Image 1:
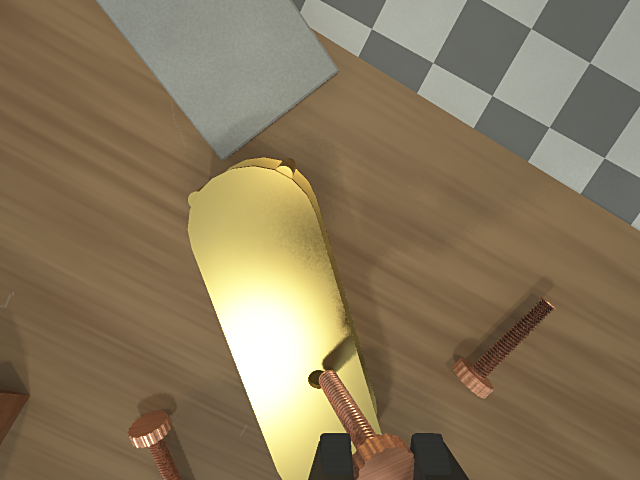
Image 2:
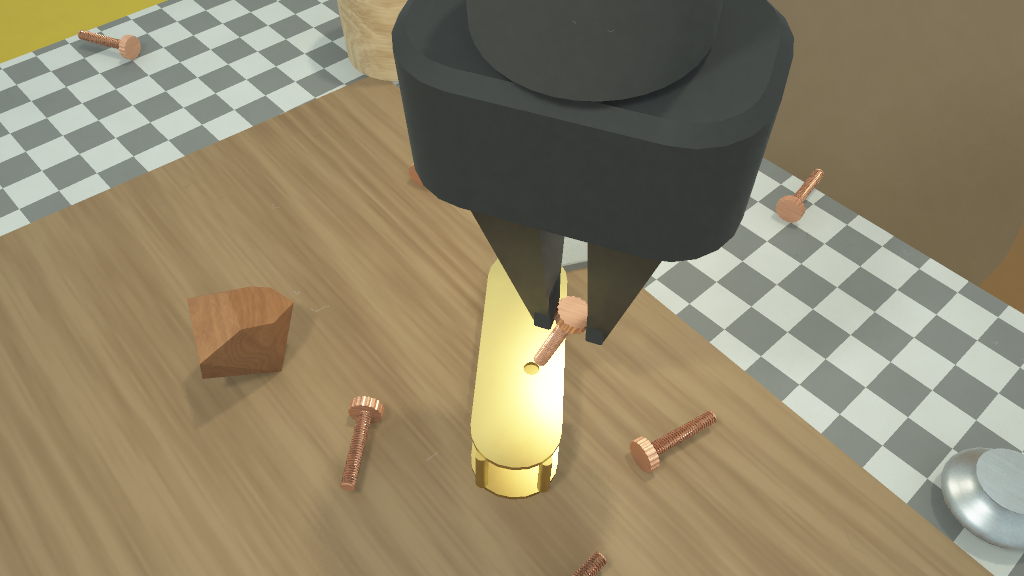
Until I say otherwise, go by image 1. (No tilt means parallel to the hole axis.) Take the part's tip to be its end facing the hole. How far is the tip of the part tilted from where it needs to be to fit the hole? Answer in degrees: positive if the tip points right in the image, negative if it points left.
-18°
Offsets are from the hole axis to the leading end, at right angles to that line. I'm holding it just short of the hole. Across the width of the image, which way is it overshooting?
To the right.
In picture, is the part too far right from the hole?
Yes
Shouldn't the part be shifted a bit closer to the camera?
No
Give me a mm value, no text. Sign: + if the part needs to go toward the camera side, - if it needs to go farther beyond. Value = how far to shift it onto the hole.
-2.6
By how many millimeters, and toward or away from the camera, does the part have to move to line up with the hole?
2.6 mm away from the camera.
